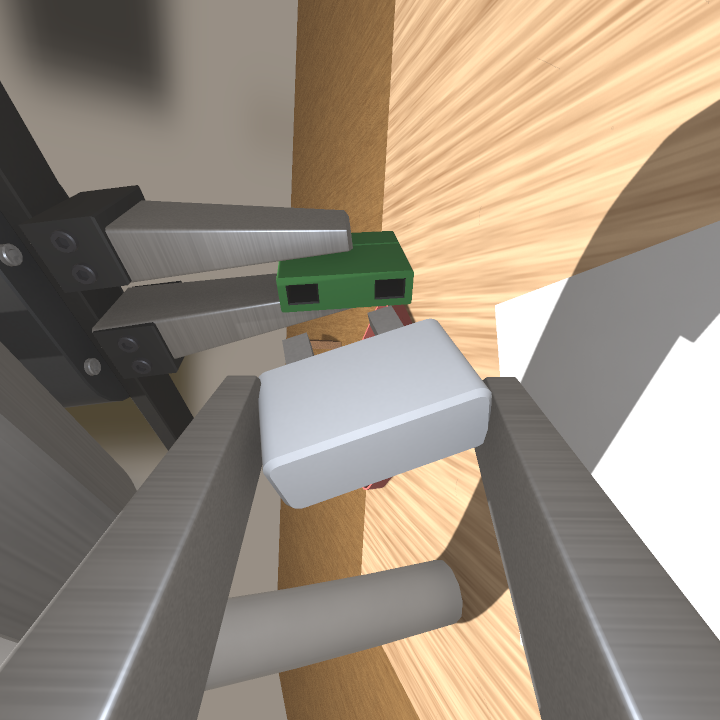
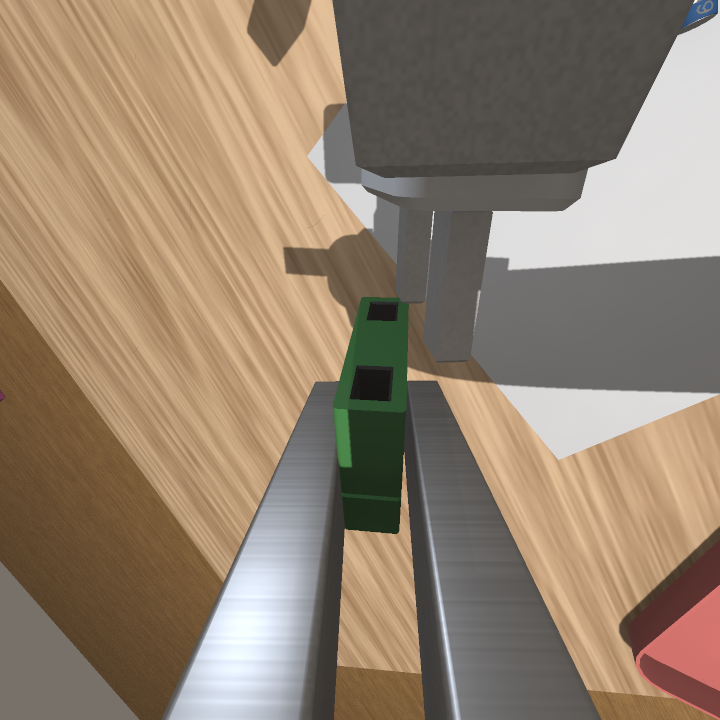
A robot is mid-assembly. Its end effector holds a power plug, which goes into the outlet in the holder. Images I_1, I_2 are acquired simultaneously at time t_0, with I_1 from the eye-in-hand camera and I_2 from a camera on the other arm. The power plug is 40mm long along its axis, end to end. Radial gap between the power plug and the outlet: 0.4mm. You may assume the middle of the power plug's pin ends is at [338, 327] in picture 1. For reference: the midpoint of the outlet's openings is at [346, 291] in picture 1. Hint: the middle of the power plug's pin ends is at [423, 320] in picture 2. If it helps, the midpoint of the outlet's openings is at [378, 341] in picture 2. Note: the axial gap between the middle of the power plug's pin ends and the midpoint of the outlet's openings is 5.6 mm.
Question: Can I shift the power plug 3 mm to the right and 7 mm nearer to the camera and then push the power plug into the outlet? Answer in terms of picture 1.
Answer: No. Swing the power plug's rear end 8 deg to the left, pivoting on its leading end. Roll it 11 deg clockwise, as seen from its rear end. Then make that move, and guide it straight in.
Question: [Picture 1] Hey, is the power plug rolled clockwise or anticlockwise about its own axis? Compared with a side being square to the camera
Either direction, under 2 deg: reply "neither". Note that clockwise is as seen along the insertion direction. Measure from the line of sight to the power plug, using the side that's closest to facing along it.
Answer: clockwise
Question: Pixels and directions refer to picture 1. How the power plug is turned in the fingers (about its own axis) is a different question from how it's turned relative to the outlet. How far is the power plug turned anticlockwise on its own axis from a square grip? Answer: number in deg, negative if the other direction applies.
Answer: 11
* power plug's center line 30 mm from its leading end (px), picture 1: [371, 414]
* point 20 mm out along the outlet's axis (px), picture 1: [354, 337]
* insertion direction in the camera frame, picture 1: [-0.12, -0.63, 0.77]
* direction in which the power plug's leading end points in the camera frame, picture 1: [-0.26, -0.62, 0.74]
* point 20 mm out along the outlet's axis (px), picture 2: [378, 213]
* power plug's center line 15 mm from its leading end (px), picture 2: [433, 211]
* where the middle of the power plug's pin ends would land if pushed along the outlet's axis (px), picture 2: [421, 352]
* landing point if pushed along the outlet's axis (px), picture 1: [337, 316]
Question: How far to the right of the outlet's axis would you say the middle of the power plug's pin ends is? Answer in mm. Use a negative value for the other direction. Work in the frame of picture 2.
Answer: 7
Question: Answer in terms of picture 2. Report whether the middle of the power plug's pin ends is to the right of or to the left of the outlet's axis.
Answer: right
